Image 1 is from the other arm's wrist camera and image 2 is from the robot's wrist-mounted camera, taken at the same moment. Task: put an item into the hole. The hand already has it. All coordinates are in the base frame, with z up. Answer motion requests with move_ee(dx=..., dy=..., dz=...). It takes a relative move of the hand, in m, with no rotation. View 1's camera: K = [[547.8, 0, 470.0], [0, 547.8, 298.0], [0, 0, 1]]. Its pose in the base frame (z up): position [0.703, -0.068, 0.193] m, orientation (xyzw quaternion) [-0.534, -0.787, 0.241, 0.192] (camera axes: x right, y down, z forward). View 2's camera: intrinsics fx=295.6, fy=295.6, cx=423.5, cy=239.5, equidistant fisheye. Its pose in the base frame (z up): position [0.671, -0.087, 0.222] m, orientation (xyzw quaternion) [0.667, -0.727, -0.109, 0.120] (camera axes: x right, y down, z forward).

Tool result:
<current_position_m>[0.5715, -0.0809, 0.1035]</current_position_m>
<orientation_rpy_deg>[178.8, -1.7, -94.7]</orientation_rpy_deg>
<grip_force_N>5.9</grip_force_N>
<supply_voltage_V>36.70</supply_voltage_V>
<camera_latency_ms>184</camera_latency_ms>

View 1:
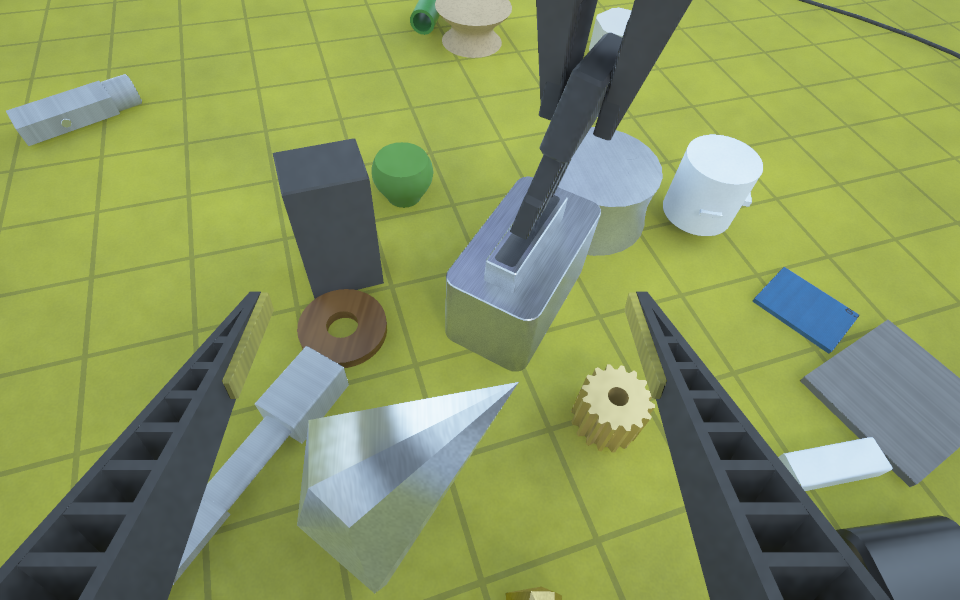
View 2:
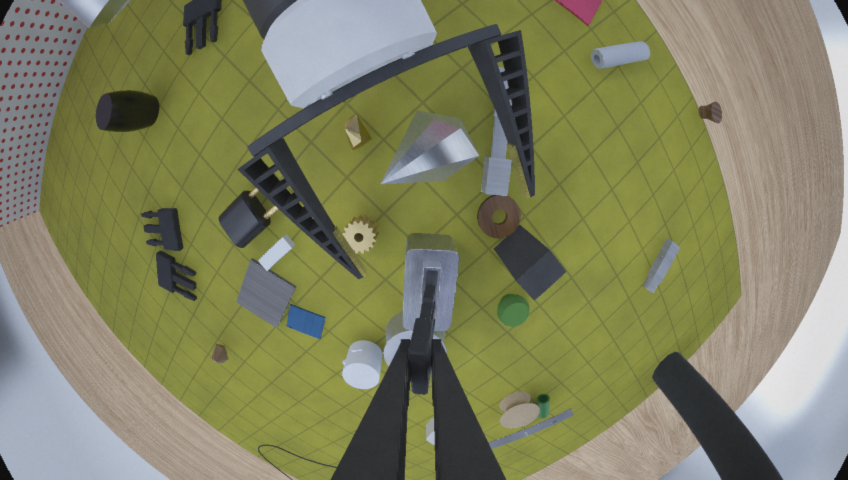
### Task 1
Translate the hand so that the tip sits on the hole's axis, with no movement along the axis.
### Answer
move_ee(dx=0.0031, dy=0.0001, dz=0.0000)
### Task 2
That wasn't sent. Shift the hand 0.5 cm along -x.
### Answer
move_ee(dx=-0.0050, dy=0.0000, dz=0.0000)
